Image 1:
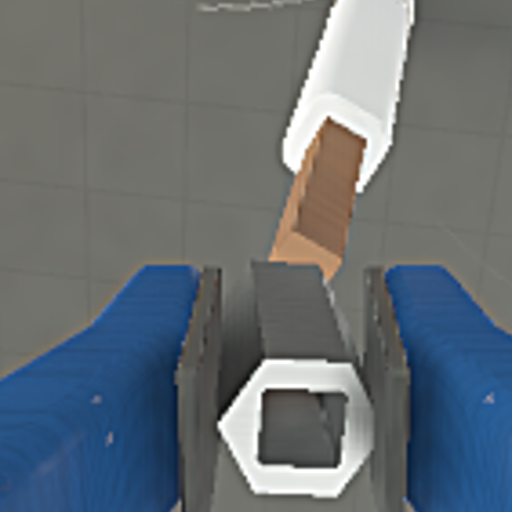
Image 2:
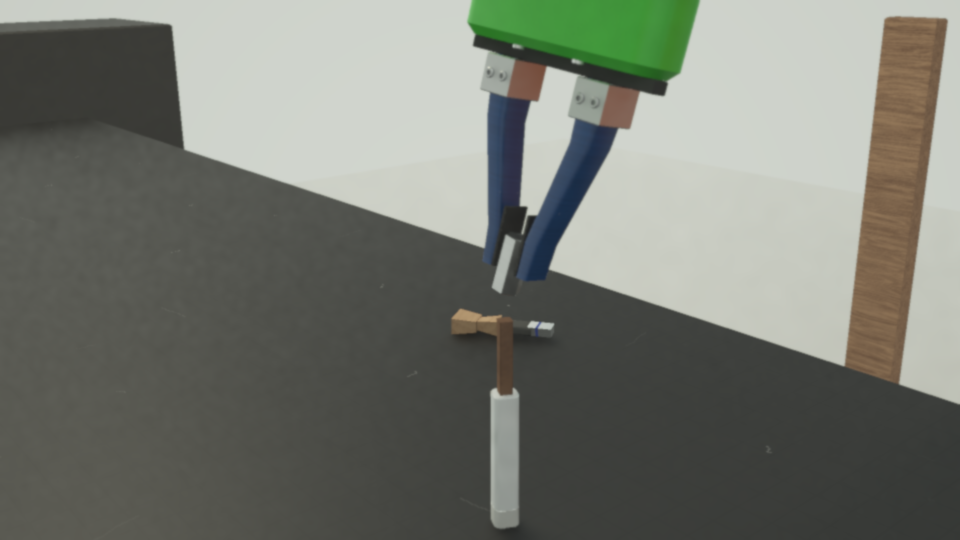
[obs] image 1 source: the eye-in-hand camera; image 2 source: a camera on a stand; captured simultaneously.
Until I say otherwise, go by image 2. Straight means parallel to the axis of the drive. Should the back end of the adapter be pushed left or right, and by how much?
Left, 14°
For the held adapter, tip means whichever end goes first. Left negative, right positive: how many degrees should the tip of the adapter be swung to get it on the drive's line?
14°
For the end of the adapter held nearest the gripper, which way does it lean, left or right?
right
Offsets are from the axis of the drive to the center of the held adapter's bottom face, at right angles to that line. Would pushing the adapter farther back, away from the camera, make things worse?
Yes
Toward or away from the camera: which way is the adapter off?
Away from the camera
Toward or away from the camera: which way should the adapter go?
Toward the camera
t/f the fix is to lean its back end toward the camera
false
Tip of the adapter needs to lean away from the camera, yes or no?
No
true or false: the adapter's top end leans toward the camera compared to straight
true
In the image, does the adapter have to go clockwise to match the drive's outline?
Yes.
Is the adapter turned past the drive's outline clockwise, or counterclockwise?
counterclockwise
